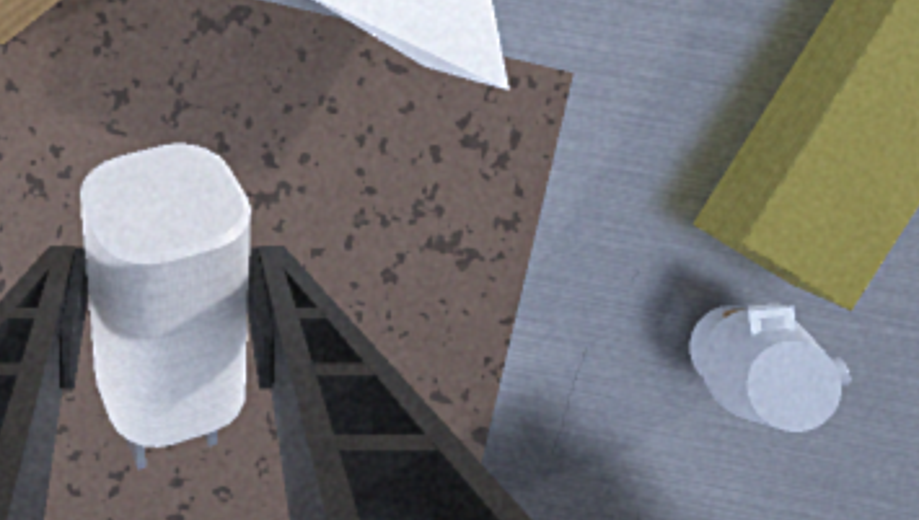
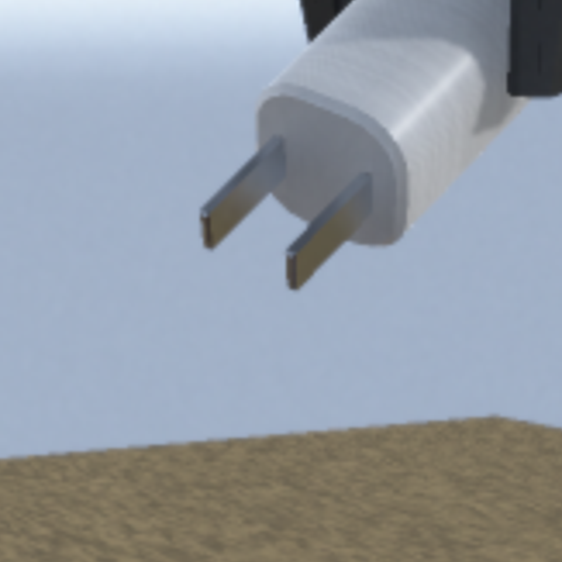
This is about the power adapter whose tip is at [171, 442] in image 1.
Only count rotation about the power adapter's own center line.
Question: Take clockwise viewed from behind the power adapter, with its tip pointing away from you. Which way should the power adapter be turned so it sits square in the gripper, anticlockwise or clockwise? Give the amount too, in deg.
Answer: Clockwise, 20 degrees
